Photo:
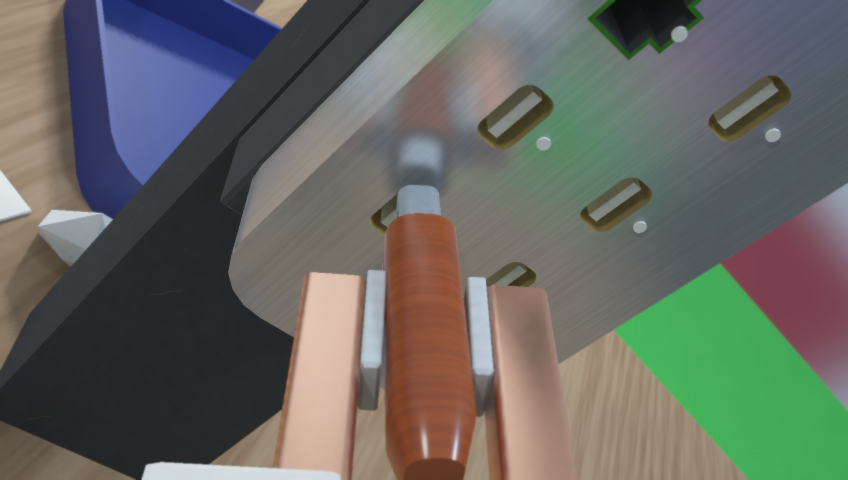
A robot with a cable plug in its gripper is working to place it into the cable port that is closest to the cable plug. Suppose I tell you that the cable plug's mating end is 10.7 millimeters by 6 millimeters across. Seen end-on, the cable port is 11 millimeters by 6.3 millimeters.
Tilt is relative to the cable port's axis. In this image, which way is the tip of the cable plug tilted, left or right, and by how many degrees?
Left, 3 degrees

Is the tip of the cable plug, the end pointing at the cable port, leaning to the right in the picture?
No

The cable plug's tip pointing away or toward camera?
toward

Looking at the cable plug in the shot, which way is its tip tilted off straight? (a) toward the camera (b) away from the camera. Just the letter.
a

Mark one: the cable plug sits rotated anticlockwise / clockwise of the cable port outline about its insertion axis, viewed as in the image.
anticlockwise

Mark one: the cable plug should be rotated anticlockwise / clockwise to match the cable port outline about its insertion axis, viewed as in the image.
clockwise

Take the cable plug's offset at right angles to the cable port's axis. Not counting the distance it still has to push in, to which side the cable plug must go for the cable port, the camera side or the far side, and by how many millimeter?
To the far side, 2.1 mm.

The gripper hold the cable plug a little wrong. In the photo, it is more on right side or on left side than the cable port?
Right side
